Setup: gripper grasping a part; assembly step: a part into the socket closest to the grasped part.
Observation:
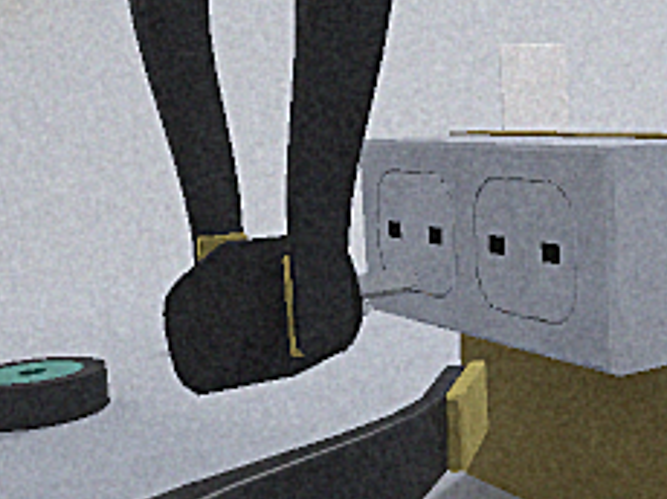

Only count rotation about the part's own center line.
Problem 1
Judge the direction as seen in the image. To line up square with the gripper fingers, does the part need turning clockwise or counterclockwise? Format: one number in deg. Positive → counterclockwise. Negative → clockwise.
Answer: -22
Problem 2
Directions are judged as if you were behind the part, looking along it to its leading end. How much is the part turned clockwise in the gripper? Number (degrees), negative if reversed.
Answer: -22
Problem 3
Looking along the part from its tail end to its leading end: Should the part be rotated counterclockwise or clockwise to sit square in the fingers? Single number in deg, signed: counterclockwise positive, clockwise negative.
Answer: -22
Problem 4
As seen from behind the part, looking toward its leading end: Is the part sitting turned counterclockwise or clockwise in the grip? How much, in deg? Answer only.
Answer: Counterclockwise, 22°
